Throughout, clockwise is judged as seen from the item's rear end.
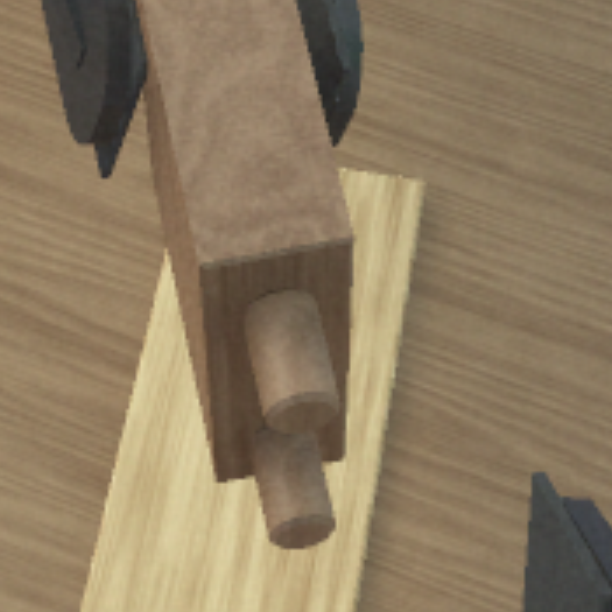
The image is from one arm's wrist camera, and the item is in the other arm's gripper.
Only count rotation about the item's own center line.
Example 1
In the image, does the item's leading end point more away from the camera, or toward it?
toward
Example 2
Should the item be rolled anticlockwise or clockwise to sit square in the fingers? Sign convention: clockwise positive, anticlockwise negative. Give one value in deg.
-18
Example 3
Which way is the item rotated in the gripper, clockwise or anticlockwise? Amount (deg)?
clockwise, 18 deg
